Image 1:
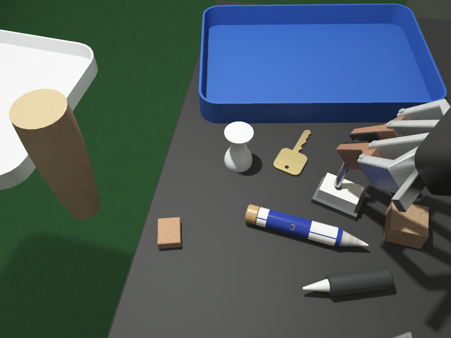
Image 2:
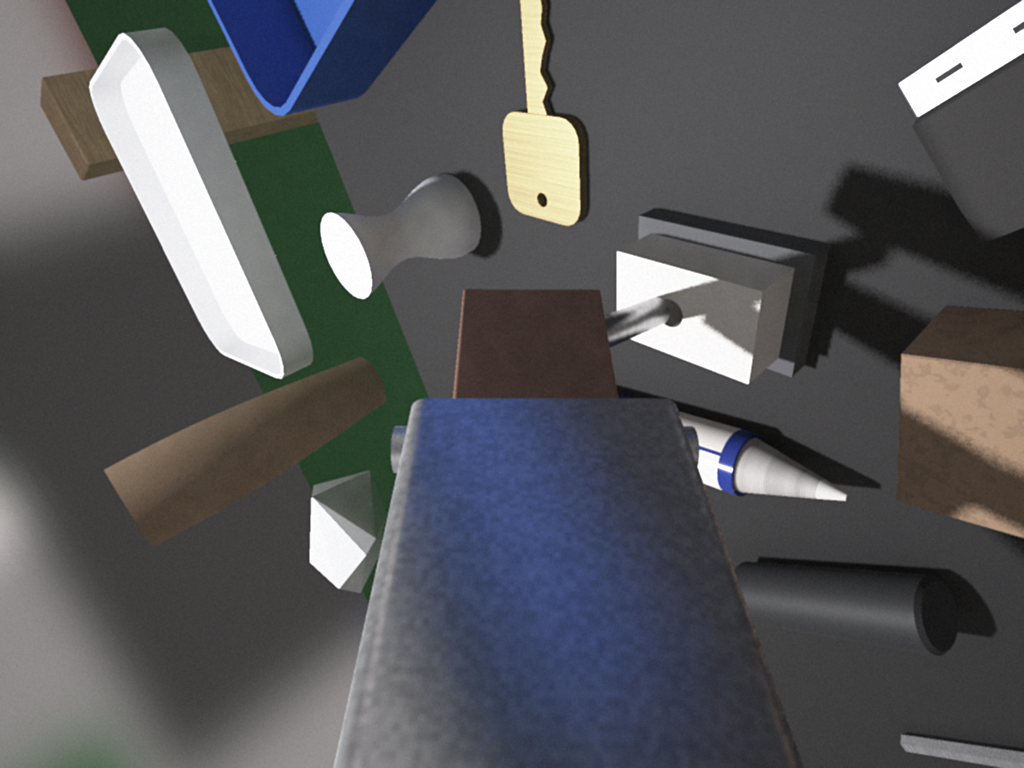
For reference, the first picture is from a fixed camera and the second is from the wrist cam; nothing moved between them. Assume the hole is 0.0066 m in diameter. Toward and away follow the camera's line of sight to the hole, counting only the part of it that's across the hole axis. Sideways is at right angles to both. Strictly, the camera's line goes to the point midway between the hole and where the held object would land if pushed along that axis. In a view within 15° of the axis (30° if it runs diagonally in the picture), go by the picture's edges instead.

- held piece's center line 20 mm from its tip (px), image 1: (344, 168)

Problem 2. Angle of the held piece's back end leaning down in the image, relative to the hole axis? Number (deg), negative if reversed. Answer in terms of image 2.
-6

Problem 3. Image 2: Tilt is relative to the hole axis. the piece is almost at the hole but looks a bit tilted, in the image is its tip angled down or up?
its tip is angled down.
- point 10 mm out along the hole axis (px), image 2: (641, 332)
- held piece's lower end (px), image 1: (337, 184)
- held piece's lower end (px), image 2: (656, 311)
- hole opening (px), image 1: (338, 187)

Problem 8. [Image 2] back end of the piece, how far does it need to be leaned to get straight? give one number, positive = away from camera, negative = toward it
+12°

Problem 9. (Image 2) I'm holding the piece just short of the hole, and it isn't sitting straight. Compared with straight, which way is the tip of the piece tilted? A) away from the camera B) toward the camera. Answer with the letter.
A

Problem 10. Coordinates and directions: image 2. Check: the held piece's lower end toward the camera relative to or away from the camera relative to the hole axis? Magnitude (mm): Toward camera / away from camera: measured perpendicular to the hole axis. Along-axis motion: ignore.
away, 1.1 mm

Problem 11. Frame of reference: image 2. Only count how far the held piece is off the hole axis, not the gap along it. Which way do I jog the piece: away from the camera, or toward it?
toward
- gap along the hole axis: 1.8 mm
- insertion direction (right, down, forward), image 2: [0.72, -0.45, 0.53]
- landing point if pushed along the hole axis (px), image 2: (661, 308)
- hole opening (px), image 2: (669, 313)

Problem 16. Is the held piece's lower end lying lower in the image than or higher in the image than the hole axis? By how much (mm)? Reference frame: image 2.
higher, 1.9 mm

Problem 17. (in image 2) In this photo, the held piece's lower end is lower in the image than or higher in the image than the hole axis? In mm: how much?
higher, 1.9 mm
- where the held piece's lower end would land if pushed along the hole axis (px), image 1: (336, 185)
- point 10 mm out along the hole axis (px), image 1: (340, 180)

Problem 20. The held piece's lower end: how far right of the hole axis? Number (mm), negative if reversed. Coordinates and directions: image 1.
-2.1

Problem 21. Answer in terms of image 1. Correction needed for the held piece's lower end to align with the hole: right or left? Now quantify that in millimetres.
right, 2.1 mm
